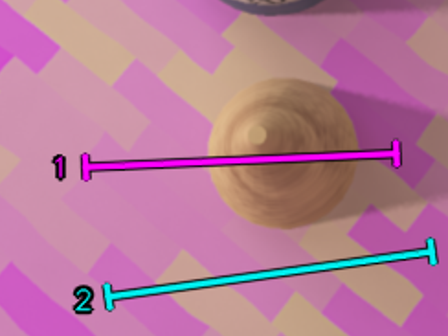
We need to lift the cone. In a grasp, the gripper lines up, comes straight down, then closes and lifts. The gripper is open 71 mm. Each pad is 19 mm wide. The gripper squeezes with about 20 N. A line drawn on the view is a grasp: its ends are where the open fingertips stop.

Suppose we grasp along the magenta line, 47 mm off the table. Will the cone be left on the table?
No.
